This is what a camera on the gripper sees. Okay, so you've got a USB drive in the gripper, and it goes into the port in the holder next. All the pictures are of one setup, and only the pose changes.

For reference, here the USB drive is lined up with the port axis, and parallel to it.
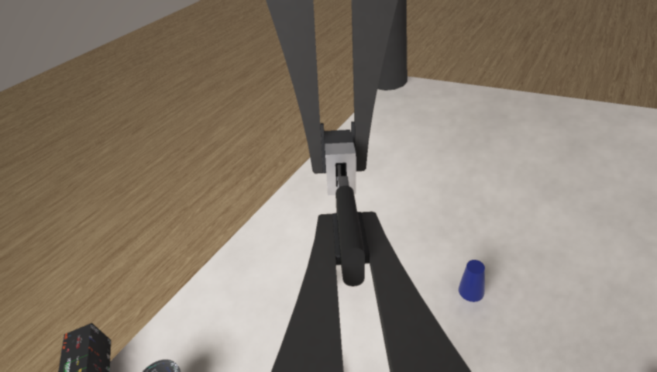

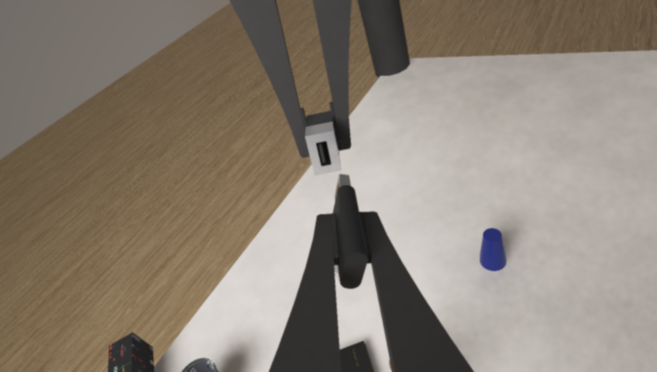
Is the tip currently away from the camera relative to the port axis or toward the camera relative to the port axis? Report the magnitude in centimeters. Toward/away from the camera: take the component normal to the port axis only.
away, 0.54 cm
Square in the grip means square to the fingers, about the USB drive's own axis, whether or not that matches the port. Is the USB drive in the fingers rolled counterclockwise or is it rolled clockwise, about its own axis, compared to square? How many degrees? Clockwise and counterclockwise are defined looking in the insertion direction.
clockwise, 12°
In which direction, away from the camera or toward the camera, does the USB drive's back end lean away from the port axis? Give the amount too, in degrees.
away, 3°
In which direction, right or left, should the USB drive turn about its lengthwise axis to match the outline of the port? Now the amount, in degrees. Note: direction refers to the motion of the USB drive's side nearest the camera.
left, 21°

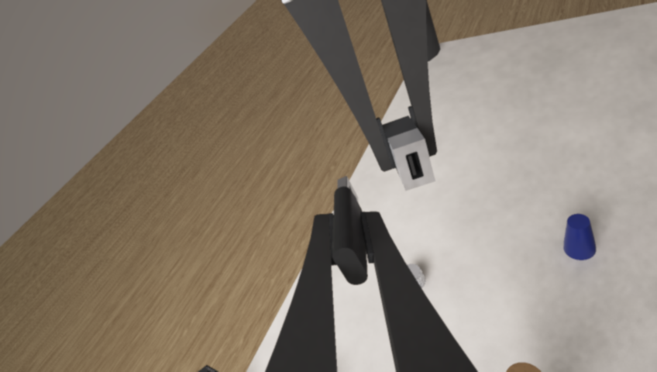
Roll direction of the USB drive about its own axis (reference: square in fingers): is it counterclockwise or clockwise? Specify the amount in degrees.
counterclockwise, 24°
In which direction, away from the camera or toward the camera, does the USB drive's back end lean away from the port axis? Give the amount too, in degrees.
toward, 1°
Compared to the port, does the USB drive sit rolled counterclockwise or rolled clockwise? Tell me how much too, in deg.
counterclockwise, 7°

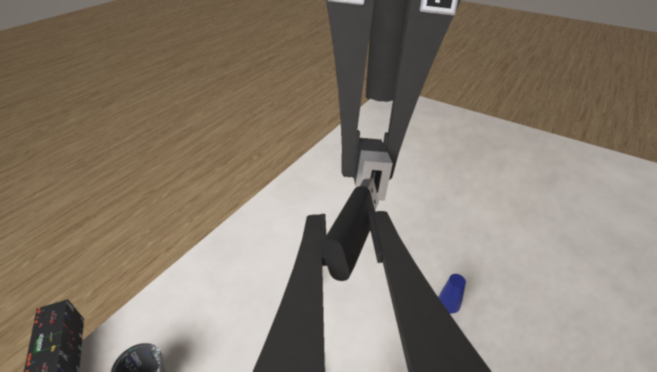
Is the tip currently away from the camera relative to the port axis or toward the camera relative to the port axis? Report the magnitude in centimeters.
toward, 0.84 cm
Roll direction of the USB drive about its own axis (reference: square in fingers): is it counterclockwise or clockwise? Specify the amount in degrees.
counterclockwise, 13°
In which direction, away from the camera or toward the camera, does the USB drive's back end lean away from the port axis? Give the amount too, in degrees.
toward, 10°
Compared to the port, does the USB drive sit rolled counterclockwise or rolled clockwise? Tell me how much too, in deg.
counterclockwise, 22°

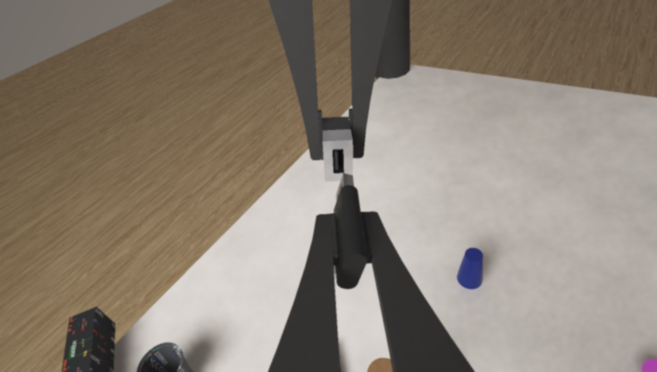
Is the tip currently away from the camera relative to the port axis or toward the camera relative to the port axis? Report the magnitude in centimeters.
away, 0.29 cm
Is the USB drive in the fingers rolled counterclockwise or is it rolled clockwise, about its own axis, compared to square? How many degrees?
clockwise, 17°
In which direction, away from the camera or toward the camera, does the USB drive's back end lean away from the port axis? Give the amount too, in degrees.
away, 2°
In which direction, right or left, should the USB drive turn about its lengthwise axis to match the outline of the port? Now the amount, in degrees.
left, 17°

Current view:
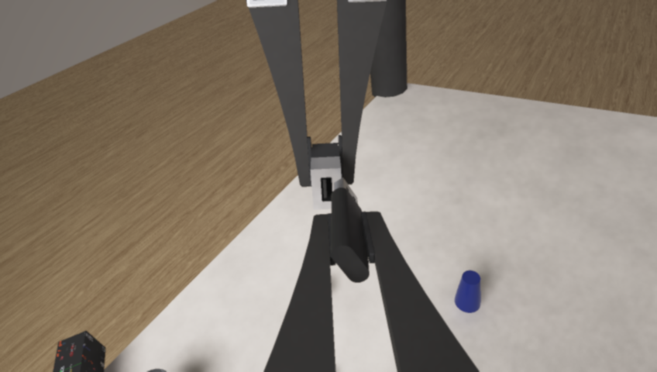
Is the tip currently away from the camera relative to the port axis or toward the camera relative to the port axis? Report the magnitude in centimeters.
toward, 0.37 cm
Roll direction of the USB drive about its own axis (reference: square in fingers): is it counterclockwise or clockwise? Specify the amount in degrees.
counterclockwise, 31°
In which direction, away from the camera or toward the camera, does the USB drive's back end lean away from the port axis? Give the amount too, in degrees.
toward, 2°
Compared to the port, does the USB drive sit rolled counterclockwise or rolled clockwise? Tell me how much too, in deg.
counterclockwise, 31°

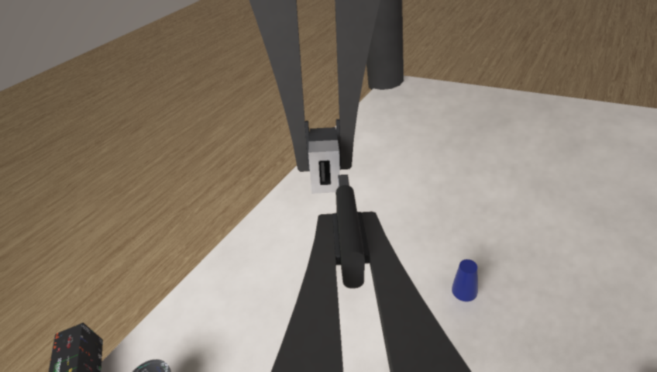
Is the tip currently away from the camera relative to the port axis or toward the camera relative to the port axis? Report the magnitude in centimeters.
away, 0.13 cm
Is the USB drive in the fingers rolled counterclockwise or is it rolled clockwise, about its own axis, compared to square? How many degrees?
0°
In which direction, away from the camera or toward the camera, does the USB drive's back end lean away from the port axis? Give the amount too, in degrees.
away, 3°
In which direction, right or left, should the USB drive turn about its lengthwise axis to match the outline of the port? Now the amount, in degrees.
0°

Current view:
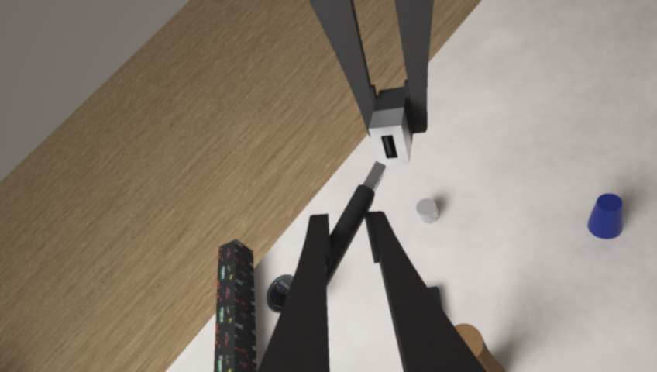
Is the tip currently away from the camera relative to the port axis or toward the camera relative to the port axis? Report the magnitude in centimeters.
toward, 0.12 cm
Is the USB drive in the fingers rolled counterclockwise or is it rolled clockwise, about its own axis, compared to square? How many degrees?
counterclockwise, 1°
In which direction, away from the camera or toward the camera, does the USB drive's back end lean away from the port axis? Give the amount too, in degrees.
away, 22°
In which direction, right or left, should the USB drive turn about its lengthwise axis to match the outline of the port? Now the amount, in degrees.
left, 25°
